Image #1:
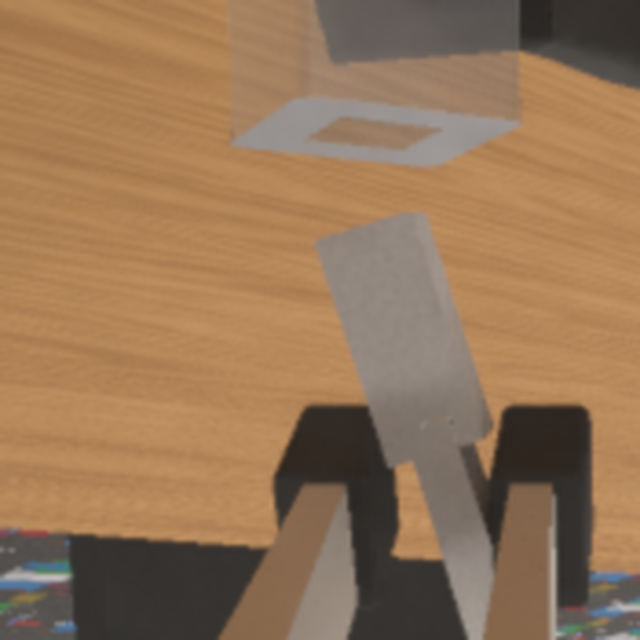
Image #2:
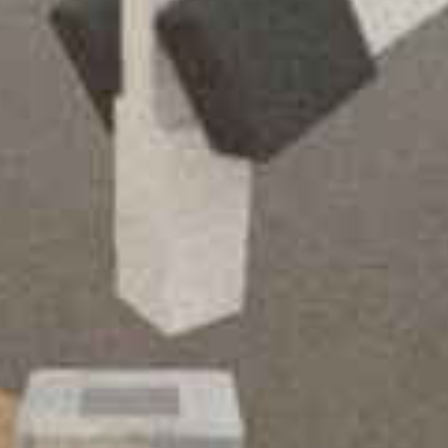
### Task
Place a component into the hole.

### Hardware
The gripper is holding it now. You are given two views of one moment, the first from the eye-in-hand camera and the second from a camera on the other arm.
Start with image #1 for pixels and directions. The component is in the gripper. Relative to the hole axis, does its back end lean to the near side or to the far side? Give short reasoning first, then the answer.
If it were straight, the component would be seen about 80° from end-on
It's seen about 87° from end-on
Its back end leans 87 - 80 = 7° to the far side, so its tip points to the near side
Final answer: Far side
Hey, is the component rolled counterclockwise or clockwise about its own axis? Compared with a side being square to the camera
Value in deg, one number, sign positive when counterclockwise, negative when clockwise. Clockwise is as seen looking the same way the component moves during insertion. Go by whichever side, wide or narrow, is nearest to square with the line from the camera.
10
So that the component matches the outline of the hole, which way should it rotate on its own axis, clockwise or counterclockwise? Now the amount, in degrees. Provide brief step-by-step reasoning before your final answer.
Across its tip, its midline runs from (326, 239) to (415, 211)
Matched to the hole, that would run from (328, 237) to (412, 214)
So it's rolled about 33° counterclockwise
Final answer: Clockwise, 33 degrees
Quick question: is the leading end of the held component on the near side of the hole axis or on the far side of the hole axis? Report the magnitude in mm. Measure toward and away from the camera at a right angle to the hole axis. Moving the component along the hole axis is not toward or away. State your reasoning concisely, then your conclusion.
Image #1: tip at (370, 225), hole at (373, 134)
Image #2: tip at (179, 303), hole at (130, 401)
Let g be the gap along the axis, d the offset away from image #1's camera, and s the offset to the right in image #1
s ≈ -0.3 mm
In image #1 it looks 8.4 mm out along the axis: 0.97 g + 0.23 d = 8.4
In image #2 it looks 5.0 mm across the axis (right is positive): -0.93 d + 0.36 s = 5.0
Solving: g = 10.0 mm, d = -5.5 mm
Final answer: Near side, 5.5 mm
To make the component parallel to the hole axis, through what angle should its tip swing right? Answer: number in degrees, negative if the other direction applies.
17
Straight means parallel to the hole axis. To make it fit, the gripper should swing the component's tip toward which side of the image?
Right
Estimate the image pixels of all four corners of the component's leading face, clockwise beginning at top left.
(316, 239), (408, 211), (422, 212), (335, 239)
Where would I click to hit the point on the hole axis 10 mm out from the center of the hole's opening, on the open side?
(374, 236)
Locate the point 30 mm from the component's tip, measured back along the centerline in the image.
(468, 524)
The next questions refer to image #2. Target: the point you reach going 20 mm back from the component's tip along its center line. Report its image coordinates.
(184, 125)
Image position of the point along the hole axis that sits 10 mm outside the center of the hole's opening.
(131, 307)
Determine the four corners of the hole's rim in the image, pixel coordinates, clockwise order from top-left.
(82, 386), (178, 387), (180, 417), (78, 415)
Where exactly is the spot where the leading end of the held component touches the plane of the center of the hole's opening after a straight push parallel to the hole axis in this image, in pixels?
(177, 395)
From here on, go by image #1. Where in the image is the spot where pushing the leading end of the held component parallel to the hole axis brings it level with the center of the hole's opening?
(369, 120)
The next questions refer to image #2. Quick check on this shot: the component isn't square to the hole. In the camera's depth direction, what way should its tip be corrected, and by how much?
Toward the camera, 19°
